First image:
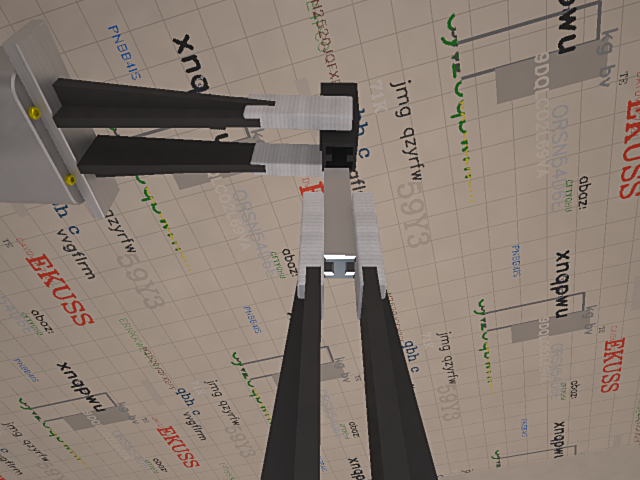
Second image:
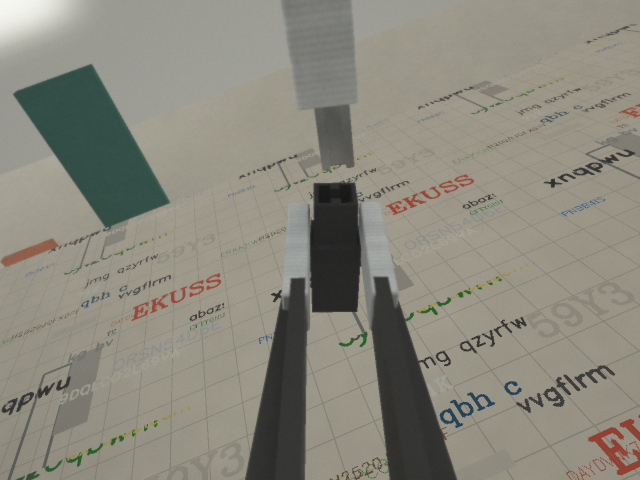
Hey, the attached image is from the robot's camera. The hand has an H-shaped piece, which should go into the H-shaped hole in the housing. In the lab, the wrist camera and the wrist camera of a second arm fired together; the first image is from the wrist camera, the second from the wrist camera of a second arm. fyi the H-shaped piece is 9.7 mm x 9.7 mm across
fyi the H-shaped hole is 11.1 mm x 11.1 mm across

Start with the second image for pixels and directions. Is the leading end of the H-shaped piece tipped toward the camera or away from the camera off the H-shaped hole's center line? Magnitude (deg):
1 degree toward
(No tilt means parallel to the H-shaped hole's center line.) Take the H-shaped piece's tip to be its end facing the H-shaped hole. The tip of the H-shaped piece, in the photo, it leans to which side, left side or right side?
right
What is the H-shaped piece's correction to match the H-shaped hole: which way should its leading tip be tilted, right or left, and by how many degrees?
Left, 6 degrees
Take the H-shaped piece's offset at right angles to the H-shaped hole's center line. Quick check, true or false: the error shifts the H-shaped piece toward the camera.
True
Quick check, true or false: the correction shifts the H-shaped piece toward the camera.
False
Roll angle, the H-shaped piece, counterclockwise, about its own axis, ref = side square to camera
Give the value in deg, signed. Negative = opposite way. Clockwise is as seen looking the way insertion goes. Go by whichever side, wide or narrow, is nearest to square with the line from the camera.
0
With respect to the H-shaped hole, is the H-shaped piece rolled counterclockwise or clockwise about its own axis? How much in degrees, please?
0 degrees
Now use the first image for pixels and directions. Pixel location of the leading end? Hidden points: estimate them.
x=336, y=177
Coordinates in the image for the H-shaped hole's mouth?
x=339, y=158
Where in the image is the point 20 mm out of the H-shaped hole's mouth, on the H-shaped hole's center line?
x=339, y=189
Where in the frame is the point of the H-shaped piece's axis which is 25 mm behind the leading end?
x=337, y=216
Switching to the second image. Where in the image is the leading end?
x=337, y=162
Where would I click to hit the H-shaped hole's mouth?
x=335, y=193
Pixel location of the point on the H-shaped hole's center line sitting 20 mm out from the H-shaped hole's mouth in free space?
x=335, y=136
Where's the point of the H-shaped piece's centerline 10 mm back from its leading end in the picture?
x=334, y=132
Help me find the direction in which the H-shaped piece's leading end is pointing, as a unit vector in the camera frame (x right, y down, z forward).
[0.12, 0.79, 0.60]
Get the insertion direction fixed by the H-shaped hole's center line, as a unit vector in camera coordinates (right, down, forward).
[0.01, 0.79, 0.62]
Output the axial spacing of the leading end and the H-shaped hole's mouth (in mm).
12
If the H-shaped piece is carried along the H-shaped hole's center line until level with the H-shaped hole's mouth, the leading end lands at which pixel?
x=337, y=195
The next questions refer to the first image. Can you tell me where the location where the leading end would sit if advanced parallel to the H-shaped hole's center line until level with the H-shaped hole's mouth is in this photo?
x=335, y=159
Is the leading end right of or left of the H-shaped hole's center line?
Left
